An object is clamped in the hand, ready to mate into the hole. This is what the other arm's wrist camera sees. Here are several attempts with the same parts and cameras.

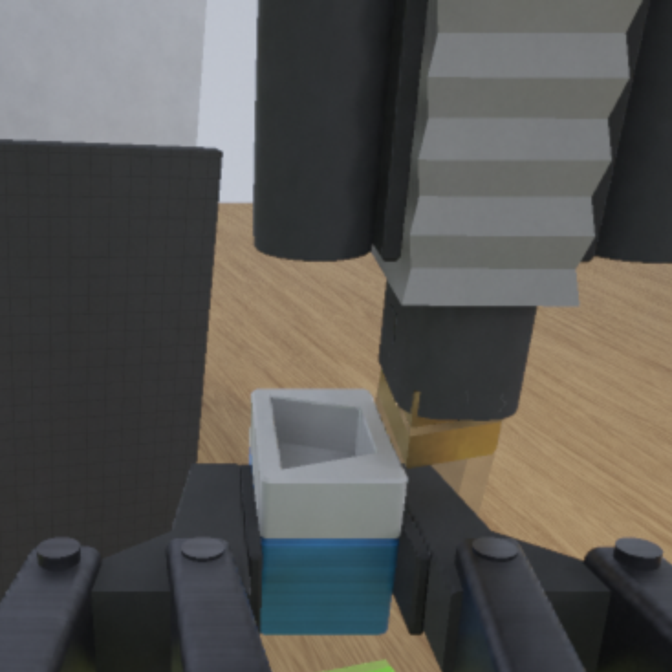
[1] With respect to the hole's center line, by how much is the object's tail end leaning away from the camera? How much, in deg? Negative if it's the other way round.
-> 0

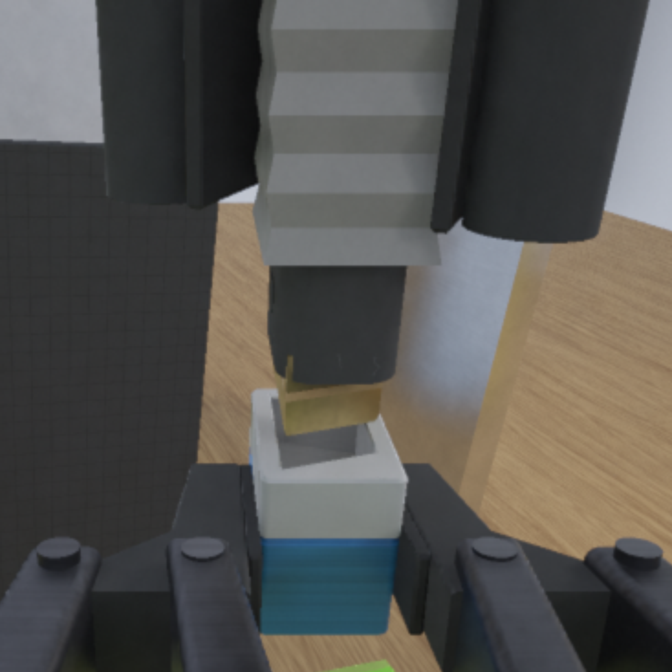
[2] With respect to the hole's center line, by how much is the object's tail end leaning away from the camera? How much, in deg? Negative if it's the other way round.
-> 0

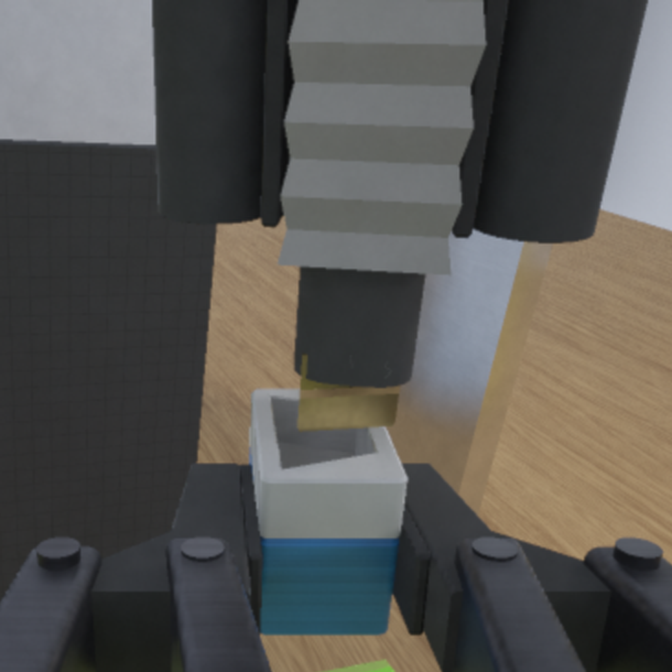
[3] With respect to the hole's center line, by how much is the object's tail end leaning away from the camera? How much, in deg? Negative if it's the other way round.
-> 1

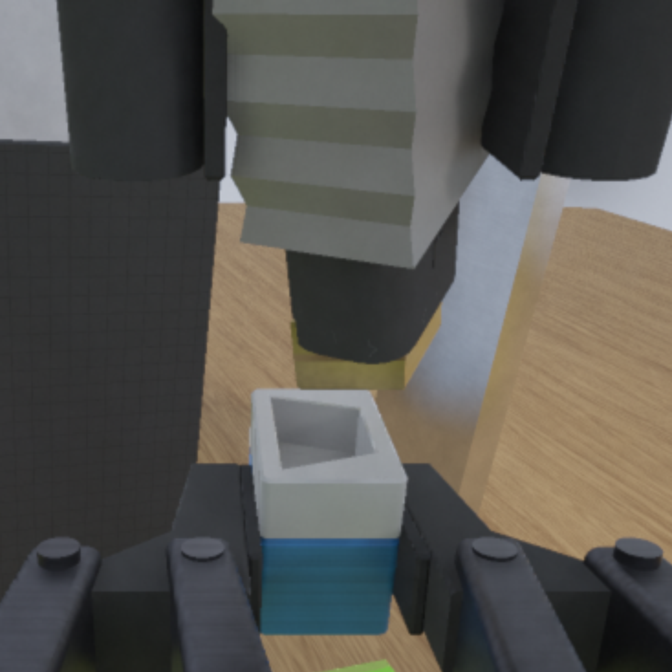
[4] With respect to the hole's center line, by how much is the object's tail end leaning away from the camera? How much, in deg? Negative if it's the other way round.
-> -17

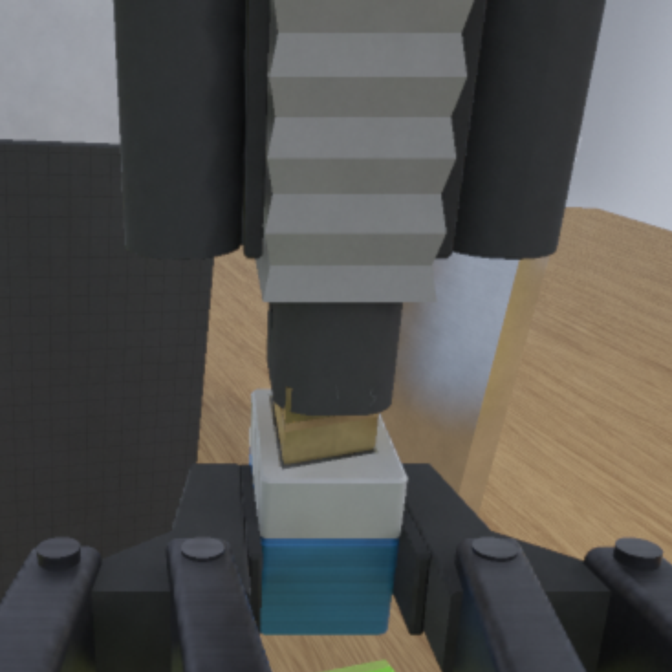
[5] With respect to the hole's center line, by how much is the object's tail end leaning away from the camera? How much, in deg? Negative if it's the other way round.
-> 0

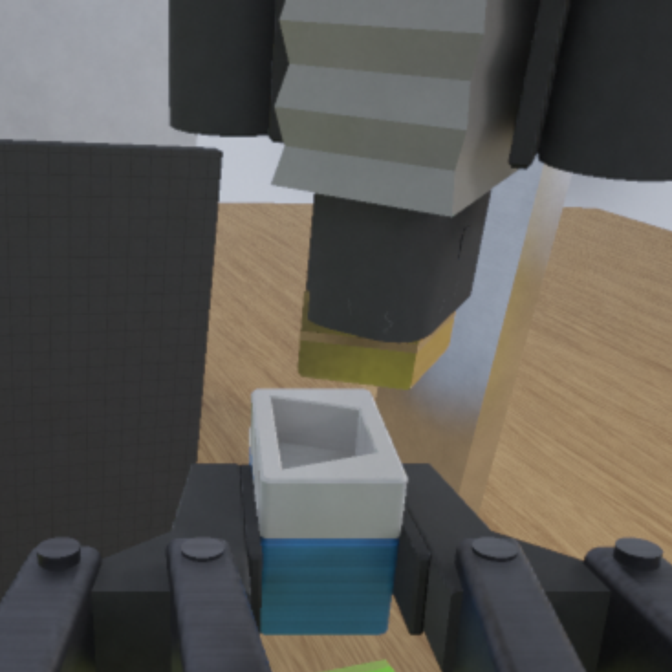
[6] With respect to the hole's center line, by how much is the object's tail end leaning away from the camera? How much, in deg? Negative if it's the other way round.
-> -4

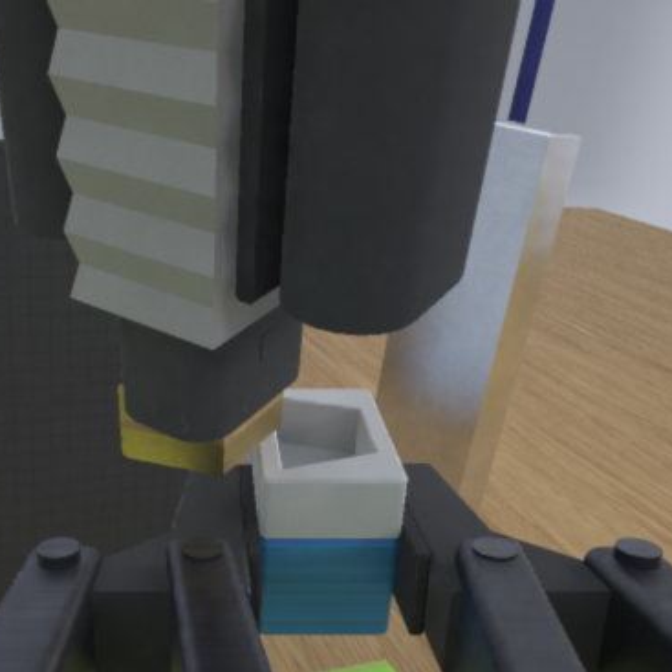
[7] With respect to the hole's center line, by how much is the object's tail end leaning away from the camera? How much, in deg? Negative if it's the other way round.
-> -9

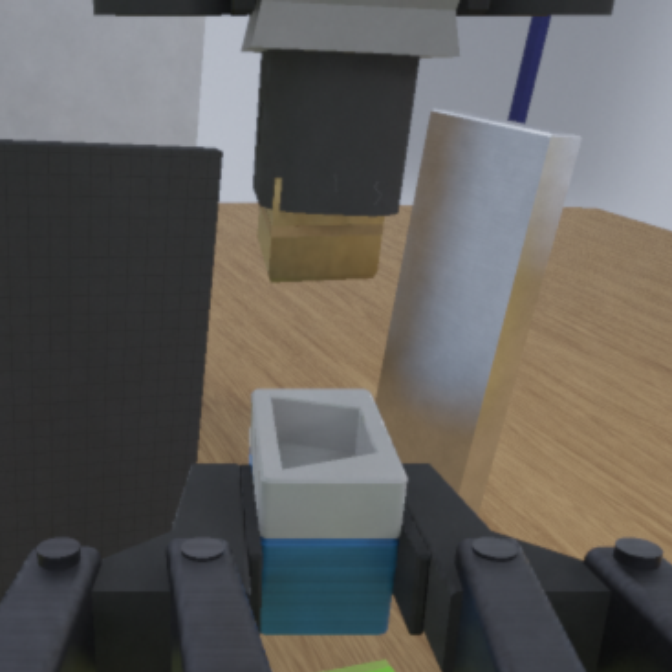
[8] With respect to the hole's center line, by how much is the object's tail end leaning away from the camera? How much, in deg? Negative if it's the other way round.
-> 3
